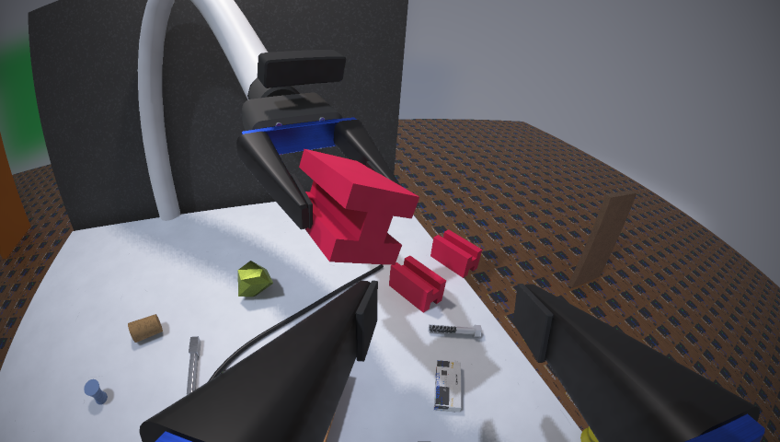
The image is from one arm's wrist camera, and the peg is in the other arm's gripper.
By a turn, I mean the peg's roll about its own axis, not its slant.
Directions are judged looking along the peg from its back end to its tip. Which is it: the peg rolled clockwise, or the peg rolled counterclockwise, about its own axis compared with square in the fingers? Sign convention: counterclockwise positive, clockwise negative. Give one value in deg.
20
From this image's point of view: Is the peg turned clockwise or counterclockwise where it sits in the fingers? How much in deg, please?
20° clockwise
